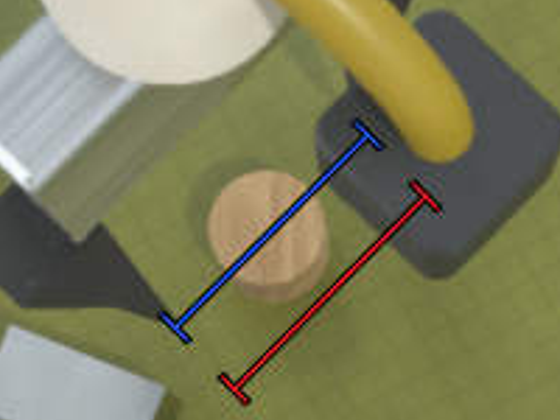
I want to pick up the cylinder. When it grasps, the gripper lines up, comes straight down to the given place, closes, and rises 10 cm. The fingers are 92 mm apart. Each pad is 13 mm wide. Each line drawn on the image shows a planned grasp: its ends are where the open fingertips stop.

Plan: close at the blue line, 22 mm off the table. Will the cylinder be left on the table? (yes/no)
no
